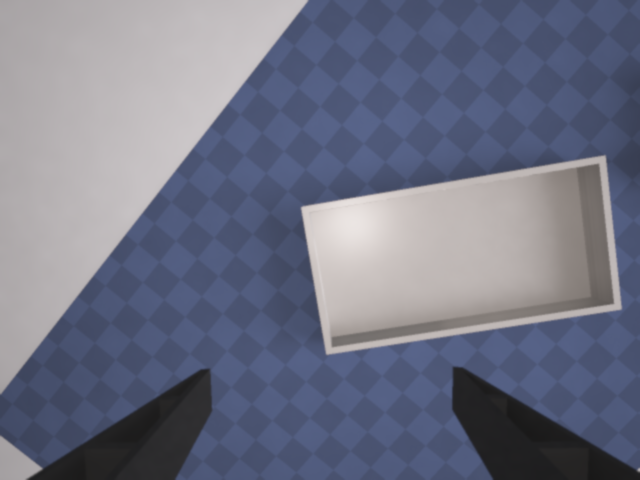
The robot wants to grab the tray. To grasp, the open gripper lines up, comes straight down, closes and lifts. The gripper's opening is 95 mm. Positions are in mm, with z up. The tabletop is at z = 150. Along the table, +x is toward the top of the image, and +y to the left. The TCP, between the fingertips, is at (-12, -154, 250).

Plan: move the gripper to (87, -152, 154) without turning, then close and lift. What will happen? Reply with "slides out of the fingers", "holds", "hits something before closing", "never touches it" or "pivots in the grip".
never touches it

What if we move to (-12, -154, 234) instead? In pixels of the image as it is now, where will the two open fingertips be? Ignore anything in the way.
(223, 371) and (438, 369)

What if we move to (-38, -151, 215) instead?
(229, 402) and (417, 401)

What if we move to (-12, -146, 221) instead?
(216, 358) and (413, 357)

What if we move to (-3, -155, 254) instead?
(208, 373) and (459, 371)
